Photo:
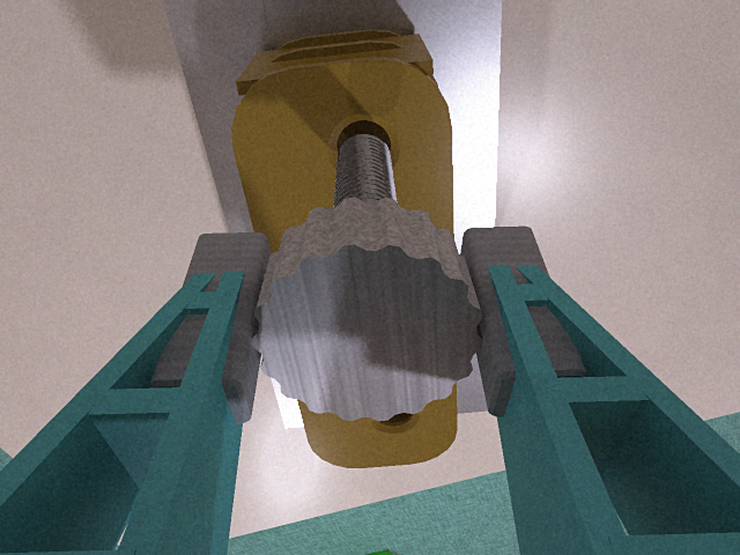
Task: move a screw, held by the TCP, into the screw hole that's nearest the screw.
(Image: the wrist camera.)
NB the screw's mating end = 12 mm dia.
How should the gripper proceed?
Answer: It's lined up and straight, so guide it straight in.
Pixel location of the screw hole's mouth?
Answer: [363, 149]
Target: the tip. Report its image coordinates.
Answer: [364, 159]
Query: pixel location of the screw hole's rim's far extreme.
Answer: [364, 175]
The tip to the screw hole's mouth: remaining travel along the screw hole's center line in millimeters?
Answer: 6.7 mm
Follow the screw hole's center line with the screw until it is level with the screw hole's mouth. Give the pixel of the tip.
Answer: [363, 148]
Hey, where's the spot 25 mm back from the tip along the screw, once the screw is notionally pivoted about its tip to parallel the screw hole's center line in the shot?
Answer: [365, 210]
